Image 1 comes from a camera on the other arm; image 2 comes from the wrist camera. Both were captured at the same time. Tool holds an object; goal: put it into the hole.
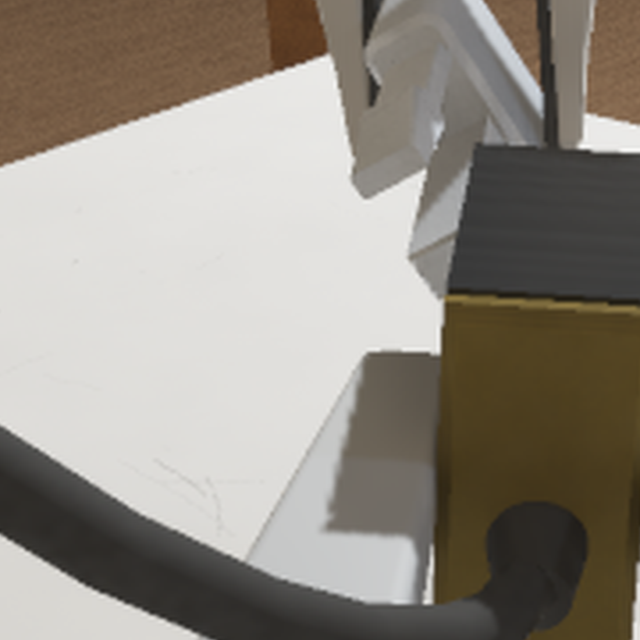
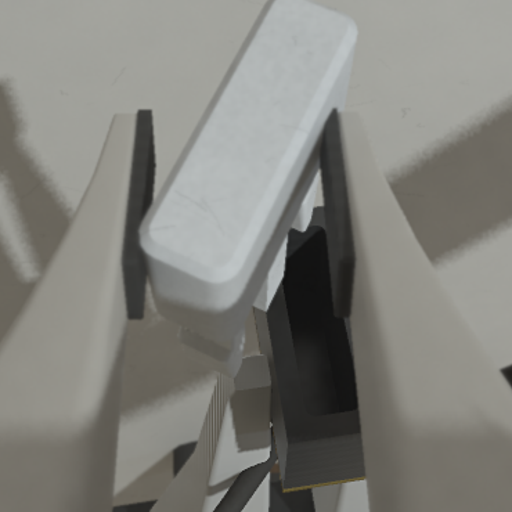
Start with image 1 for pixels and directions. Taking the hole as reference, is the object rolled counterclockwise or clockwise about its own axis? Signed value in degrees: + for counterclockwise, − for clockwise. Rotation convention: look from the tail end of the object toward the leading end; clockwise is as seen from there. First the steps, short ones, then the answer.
Across its leading end, its midline runs from [421, 281] to [485, 248]
Matched to the hole, that would run from [415, 263] to [491, 267]
So it's rolled about 34° clockwise
=> -34
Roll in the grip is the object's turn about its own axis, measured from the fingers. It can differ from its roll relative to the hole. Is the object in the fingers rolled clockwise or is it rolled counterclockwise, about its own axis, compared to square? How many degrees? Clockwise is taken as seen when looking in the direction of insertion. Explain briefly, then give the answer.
Across its leading end, its midline runs from [421, 281] to [485, 248]
Square in the fingers, that would run from [415, 267] to [490, 263]
So it's rolled about 26° clockwise
=> clockwise, 26°
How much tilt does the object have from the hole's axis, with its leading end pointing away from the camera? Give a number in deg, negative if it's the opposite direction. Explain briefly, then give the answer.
Leading end at [453, 265]
30 mm back along its center line: [476, 133]
If it were straight, that would be at [476, 149]
The difference has a component of 16.2 px toward the camera
At about 8.54 px/mm, that's 16.2 / 8.54 = 1.9 mm
Its tail end leans asin(1.9 / 30) = 4° that way, so its leading end points away from the camera
=> +4
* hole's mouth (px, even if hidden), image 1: [550, 338]
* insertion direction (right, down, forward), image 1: [-0.02, 0.37, -0.93]
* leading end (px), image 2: [250, 283]
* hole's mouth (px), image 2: [315, 316]
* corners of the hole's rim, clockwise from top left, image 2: [272, 231], [324, 224], [363, 409], [306, 417]
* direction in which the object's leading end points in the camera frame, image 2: [-0.01, 0.49, 0.87]
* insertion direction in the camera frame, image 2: [0.00, 0.54, 0.84]
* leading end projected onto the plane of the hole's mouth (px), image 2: [250, 322]
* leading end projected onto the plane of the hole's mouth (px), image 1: [439, 336]
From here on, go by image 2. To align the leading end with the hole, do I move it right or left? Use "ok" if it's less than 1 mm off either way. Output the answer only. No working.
right
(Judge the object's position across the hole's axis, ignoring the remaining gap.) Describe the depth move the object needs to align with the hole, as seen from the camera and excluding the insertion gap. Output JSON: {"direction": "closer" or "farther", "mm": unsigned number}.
{"direction": "farther", "mm": 1.7}
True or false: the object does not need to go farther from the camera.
False
